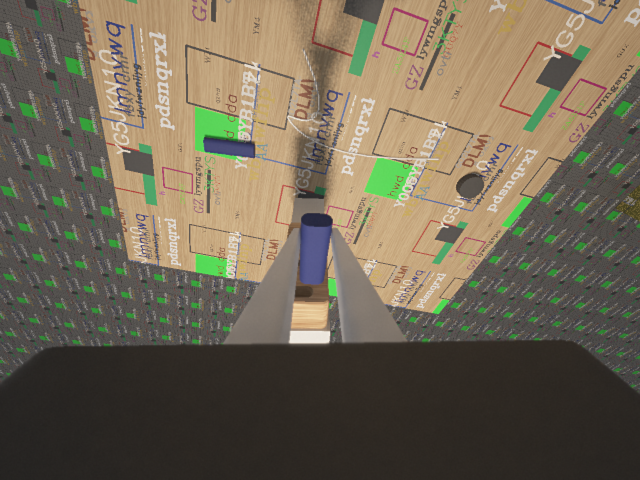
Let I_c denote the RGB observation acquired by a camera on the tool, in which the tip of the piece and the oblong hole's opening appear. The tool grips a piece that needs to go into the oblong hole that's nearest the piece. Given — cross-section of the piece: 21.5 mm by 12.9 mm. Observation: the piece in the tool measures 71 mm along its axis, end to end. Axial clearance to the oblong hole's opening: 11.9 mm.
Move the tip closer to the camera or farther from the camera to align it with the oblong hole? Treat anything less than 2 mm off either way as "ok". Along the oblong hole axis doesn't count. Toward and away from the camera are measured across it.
Closer
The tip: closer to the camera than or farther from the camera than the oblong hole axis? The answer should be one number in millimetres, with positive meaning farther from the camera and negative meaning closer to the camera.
5.0
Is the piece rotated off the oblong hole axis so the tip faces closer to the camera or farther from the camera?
Farther
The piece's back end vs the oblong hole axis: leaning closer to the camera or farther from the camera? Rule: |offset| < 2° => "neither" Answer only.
Closer
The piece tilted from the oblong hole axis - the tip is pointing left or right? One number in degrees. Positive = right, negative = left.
-2
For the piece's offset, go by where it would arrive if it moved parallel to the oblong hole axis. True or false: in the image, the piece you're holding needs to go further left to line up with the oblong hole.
True
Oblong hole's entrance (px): (301, 291)
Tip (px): (311, 277)
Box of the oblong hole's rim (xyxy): [288, 285, 313, 297]
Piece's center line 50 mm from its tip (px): (315, 240)
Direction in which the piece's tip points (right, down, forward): [-0.08, 0.66, 0.74]
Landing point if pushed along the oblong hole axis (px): (311, 287)
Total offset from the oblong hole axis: 10.6 mm
